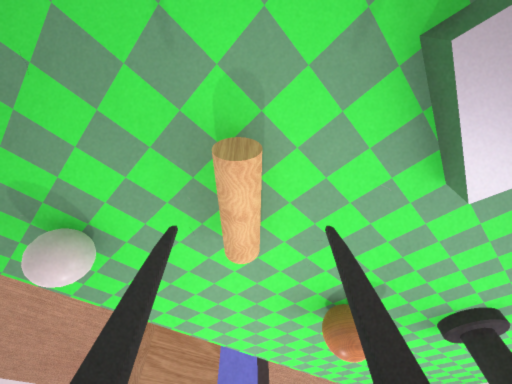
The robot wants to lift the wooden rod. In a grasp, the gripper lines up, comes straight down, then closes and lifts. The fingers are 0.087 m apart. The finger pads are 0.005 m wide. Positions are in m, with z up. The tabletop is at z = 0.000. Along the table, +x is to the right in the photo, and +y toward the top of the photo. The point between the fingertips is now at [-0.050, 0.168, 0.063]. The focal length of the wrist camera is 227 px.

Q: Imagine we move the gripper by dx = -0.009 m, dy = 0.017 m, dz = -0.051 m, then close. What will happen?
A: It's held firmly, and lifts cleanly.

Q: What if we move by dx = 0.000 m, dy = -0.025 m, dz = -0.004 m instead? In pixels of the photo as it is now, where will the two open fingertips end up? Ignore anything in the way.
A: [187, 248] and [316, 248]

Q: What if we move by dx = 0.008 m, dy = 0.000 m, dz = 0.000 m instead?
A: [191, 227] and [339, 228]

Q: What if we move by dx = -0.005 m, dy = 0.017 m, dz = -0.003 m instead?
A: [163, 203] and [321, 203]

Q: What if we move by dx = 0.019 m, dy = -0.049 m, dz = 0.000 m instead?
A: [219, 274] and [339, 273]
